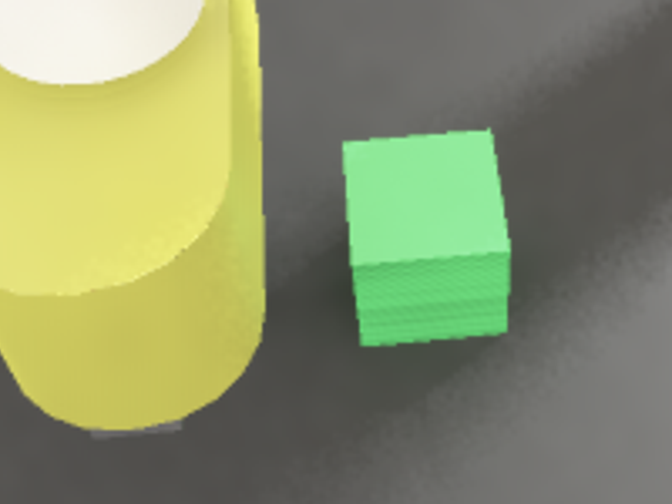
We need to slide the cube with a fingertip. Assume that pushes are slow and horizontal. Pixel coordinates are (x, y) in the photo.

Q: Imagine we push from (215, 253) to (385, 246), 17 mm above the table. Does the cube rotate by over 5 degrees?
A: No.
